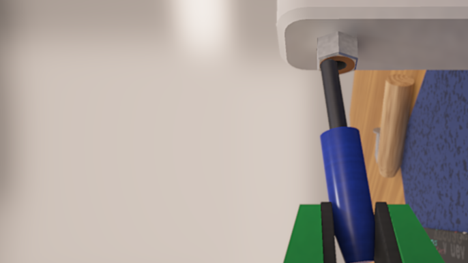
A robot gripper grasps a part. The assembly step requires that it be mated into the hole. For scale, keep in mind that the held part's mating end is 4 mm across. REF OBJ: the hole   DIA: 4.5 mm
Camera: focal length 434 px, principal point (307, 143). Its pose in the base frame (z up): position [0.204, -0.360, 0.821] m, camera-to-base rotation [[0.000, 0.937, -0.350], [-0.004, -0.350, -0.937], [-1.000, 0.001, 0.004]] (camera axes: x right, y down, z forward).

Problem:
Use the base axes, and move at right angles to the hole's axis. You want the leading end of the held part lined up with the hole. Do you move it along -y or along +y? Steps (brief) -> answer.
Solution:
Move right ≈ 2.1 mm, along [0.00, 0.06, -1.00]
Move to the far side ≈ 3.6 mm, along [0.00, -1.00, -0.06]
y: 2.1 × 0.06 + 3.6 × -1.0 = -3.5 mm
Final answer: -y

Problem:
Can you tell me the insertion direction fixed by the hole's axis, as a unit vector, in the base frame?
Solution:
[-1.00, 0.00, 0.00]

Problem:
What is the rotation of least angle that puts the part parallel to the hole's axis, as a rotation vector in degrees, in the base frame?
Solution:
[0, -7, 0]

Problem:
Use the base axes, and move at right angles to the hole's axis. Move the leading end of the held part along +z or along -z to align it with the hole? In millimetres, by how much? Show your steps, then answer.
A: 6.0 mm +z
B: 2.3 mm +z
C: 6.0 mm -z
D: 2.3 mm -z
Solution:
Move right ≈ 2.1 mm, along [0.00, 0.06, -1.00]
Move to the far side ≈ 3.6 mm, along [0.00, -1.00, -0.06]
z: 2.1 × -1.0 + 3.6 × -0.06 = -2.3 mm
Final answer: D

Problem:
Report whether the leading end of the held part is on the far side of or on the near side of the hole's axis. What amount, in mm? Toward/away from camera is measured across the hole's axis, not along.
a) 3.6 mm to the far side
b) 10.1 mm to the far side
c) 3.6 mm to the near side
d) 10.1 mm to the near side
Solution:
c

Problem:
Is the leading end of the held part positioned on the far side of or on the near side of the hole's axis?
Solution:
Near side

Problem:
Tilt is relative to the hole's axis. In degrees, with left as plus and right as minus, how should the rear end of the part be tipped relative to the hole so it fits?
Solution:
+7°

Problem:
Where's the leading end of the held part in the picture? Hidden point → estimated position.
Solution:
(328, 62)

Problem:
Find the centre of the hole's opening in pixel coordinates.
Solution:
(337, 65)

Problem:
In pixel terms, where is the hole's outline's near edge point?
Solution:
(337, 60)

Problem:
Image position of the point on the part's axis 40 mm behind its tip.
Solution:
(355, 237)

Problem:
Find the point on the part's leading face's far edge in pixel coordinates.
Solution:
(328, 65)

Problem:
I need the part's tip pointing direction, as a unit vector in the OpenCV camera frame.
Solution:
[-0.12, -0.93, 0.35]

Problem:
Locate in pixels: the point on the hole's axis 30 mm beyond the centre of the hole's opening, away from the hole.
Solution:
(340, 187)

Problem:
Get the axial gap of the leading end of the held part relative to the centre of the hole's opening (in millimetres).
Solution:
1.2 mm

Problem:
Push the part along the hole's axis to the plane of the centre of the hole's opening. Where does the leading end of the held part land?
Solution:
(328, 57)
